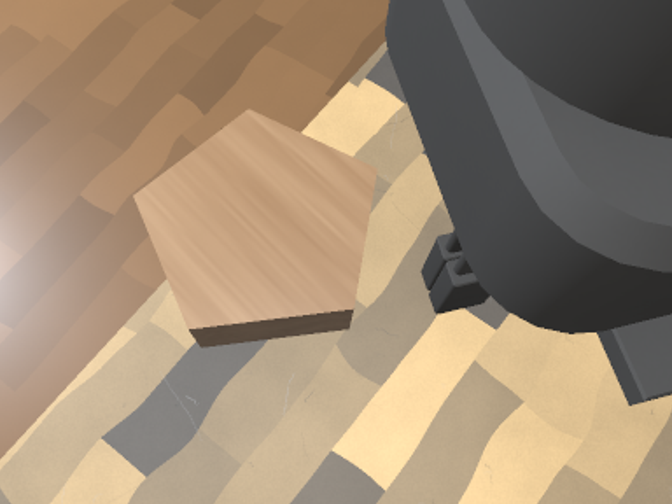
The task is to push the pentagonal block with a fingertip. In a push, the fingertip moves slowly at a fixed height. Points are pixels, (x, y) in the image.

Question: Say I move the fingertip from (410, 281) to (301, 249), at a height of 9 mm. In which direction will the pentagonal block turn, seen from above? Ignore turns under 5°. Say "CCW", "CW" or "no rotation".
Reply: no rotation
